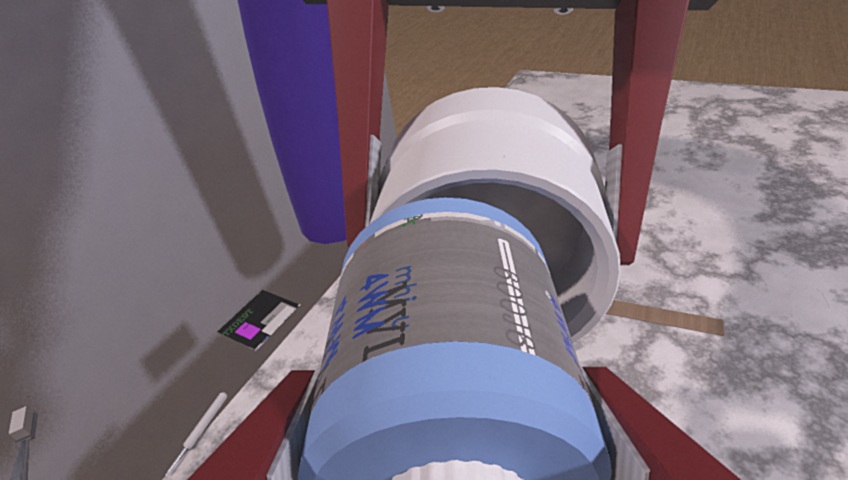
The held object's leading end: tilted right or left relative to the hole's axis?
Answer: left
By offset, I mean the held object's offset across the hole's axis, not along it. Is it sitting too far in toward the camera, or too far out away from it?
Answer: Too far in toward the camera
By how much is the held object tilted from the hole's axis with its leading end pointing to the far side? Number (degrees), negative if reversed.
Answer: 1.3
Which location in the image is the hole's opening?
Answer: x=486, y=282
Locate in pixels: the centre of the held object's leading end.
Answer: x=443, y=280
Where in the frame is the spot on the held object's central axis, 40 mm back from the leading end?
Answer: x=452, y=462
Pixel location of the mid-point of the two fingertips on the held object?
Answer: x=448, y=392
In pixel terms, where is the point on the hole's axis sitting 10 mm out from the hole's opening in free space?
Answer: x=485, y=316
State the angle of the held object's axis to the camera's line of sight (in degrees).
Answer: 39.6°
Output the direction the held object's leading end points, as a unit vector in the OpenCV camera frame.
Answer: [-0.01, -0.58, 0.82]
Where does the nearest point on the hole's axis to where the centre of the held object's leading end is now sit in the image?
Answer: x=486, y=289
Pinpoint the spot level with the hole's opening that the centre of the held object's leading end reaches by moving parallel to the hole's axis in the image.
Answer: x=444, y=273
